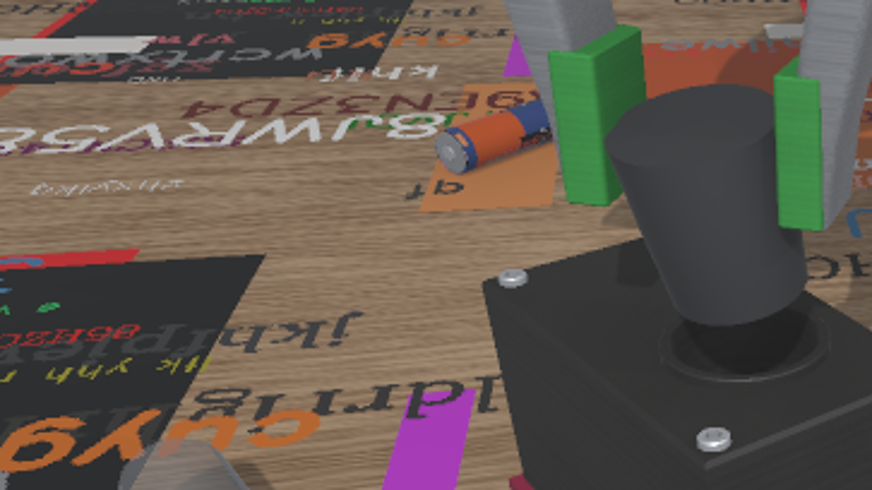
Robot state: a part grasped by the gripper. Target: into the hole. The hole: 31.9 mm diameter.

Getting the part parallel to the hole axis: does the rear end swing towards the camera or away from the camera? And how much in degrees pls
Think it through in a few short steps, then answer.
If it were straight, the part would be seen about 64° from end-on
It's seen about 58° from end-on
Its rear end leans 64 - 58 = 6° towards the camera, so its lower end points away from the camera
Answer: away, 6°
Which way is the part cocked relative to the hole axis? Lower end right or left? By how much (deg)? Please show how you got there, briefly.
Lower end at [740, 285]
30 mm back along its center line: [703, 157]
If it were straight, that would be at [727, 148]
The difference has a component of 25.4 px left
At about 5.27 px/mm, that's 25.4 / 5.27 = 4.8 mm
Its rear end leans asin(4.8 / 30) = 9° that way, so its lower end points right
Answer: right, 9°
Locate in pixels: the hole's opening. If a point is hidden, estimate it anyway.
[745, 337]
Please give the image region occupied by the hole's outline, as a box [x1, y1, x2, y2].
[669, 303, 820, 374]
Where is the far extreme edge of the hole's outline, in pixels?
[742, 304]
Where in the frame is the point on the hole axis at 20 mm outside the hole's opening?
[737, 252]
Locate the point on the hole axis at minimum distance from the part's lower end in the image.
[740, 285]
